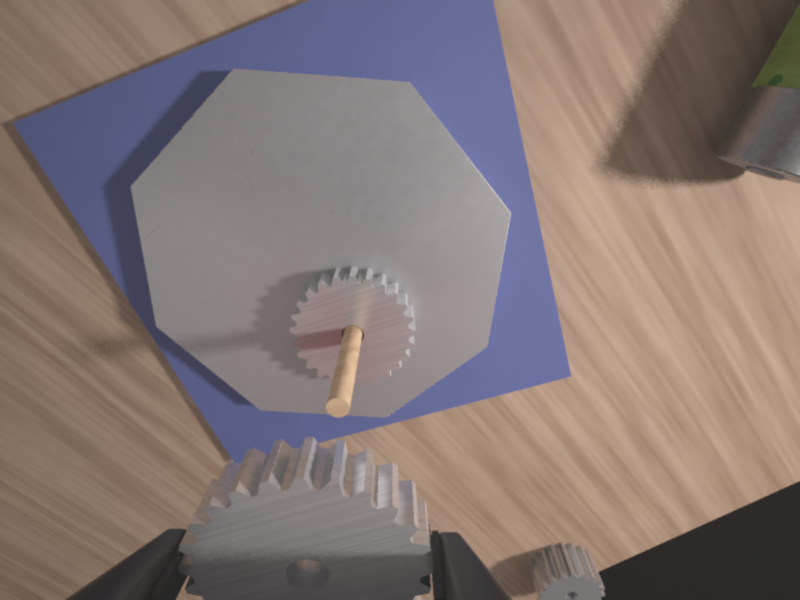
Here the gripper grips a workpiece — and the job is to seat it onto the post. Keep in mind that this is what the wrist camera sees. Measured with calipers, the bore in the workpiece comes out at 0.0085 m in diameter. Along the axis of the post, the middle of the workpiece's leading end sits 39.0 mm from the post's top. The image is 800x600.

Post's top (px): (337, 407)
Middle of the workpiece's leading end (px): (316, 528)
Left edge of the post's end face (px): (326, 405)
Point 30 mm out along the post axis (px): (320, 492)
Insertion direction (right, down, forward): [0.00, -0.42, 0.91]
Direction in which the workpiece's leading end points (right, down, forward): [-0.02, -0.39, 0.92]
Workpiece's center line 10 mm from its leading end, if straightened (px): (306, 575)
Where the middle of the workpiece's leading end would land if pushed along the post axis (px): (339, 408)

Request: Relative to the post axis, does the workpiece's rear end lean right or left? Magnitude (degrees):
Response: 0.6 deg right

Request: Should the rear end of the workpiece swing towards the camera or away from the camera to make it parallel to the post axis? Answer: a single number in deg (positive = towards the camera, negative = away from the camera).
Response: -2.3

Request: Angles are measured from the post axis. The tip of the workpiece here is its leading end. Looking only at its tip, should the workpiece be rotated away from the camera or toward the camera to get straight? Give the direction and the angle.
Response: Toward the camera, 2.3°
